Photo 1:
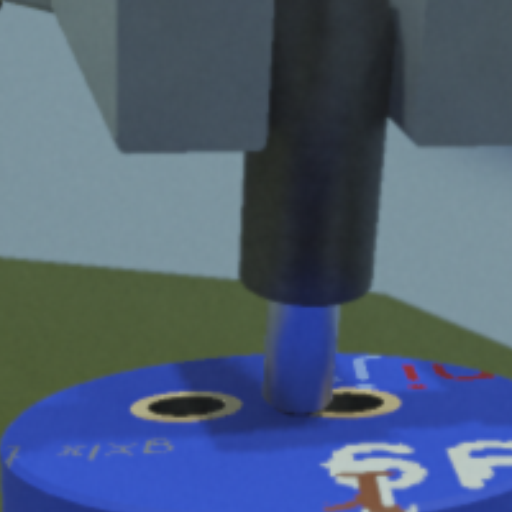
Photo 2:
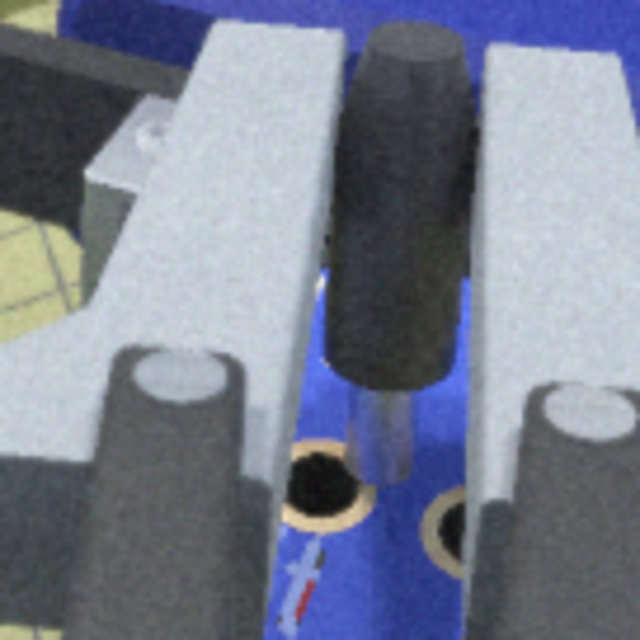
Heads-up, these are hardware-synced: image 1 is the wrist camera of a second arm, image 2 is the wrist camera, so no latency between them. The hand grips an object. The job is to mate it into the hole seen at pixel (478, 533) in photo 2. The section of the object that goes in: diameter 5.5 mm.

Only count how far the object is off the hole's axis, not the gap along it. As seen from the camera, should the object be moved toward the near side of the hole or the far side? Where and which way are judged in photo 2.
near
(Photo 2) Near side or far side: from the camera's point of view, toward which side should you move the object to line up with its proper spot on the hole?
Near side
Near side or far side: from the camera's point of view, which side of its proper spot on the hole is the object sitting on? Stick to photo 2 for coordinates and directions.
Far side
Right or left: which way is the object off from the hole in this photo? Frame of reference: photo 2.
It's off to the left.
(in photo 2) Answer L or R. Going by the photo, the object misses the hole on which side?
L
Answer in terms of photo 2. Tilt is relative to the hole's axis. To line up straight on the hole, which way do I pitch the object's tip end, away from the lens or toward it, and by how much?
Away from the lens, 16°
